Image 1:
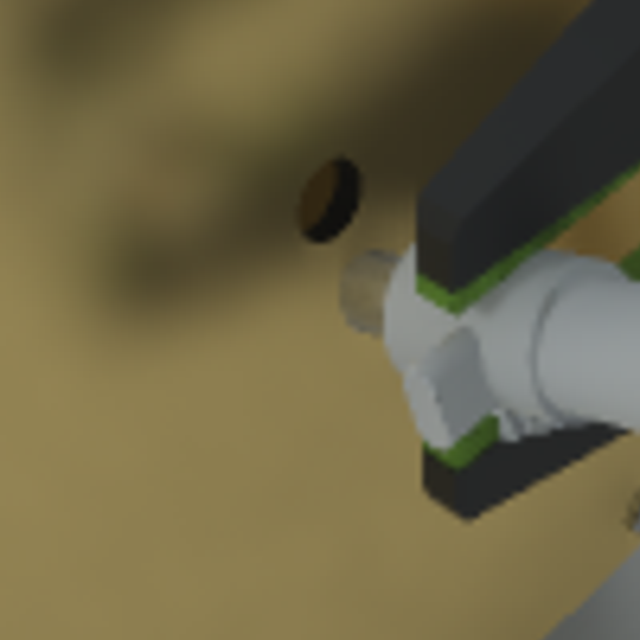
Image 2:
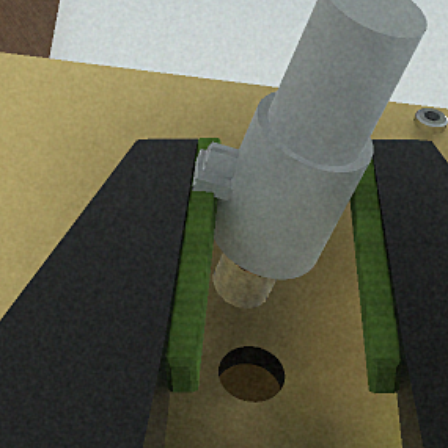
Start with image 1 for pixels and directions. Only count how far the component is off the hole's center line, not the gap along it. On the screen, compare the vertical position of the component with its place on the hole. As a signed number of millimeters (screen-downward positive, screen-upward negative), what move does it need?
-5.4 mm
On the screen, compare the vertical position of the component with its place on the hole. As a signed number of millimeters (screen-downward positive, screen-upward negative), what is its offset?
+5.4 mm
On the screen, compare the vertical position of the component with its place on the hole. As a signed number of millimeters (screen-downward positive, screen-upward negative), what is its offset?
+5.4 mm
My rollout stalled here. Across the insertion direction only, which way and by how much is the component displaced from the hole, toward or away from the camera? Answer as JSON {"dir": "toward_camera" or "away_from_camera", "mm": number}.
{"dir": "toward_camera", "mm": 1.3}
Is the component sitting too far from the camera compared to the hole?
No
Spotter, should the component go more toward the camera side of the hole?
No
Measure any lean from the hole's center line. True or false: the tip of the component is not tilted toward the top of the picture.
True
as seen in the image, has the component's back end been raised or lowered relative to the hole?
it's been raised.
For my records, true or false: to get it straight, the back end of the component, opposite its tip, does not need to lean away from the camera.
False
